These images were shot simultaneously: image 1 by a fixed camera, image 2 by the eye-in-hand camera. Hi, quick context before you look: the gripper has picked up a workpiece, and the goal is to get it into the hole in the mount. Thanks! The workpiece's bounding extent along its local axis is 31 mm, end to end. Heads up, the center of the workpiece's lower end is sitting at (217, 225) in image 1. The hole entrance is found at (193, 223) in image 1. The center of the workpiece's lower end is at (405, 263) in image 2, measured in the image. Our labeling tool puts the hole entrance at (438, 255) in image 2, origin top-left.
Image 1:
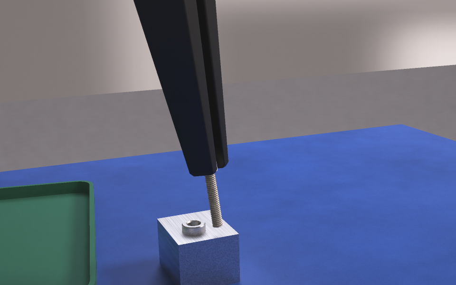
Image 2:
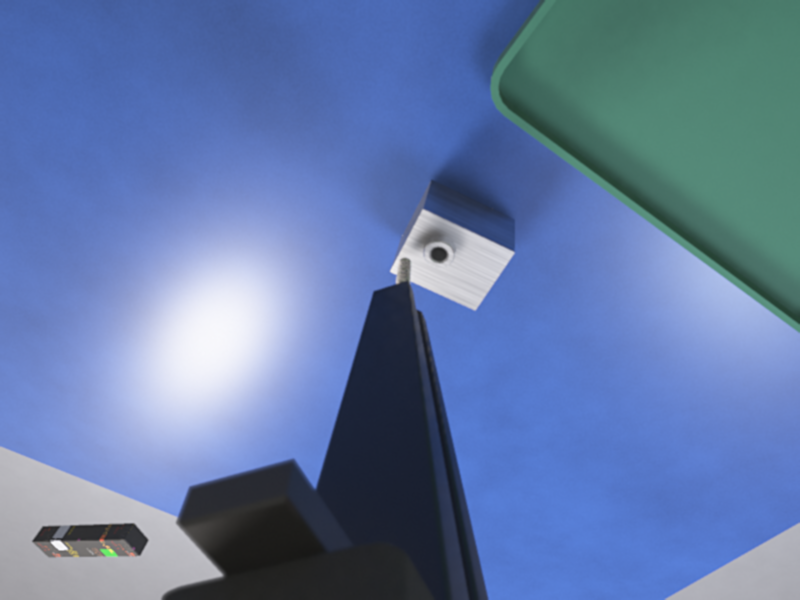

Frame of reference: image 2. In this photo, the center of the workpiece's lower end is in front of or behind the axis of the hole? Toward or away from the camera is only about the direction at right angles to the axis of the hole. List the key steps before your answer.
Image 2: tip at (405, 263), hole at (438, 255)
Image 1: tip at (217, 225), hole at (193, 223)
Let g be the gap along the axis, d the offset away from image 2's camera, and s the offset to the right in image 2
s ≈ -10.9 mm
In image 2 it looks 5.2 mm out along the axis: 0.53 g + 0.85 d + 0.04 s = 5.2
In image 1 it looks -1.8 mm out along the axis: 0.93 g + 0.19 d + 0.32 s = -1.8
Solving: g = 0.5 mm, d = 6.3 mm
Final answer: behind
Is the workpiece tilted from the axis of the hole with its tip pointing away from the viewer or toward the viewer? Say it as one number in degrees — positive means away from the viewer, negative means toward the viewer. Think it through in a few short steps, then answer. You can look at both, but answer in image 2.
If it were straight, the workpiece would be seen about 34° from end-on
It's seen about 30° from end-on
Its back end leans 34 - 30 = 4° toward the viewer, so its tip points away from the viewer
Final answer: 4
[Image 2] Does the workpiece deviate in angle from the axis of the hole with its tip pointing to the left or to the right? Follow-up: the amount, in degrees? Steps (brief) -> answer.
Tip at (405, 263)
10 mm back along its center line: (403, 277)
If it were straight, that would be at (400, 278)
The difference has a component of 2.8 px to the right
At about 2.91 px/mm, that's 2.8 / 2.91 = 1.0 mm
Its back end leans asin(1.0 / 10) = 6° that way, so its tip points to the left
Final answer: 6° left
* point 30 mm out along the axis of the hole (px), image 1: (190, 161)
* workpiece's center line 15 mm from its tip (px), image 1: (212, 195)
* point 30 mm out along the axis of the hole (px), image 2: (428, 305)
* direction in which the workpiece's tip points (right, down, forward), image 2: [0.05, -0.54, 0.84]
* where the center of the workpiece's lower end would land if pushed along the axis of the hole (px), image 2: (405, 262)
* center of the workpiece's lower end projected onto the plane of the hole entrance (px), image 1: (217, 226)
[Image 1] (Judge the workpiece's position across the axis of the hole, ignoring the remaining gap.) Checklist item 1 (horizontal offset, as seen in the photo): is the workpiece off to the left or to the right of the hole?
Right
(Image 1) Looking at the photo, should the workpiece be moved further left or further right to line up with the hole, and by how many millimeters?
Further left, 11.2 mm
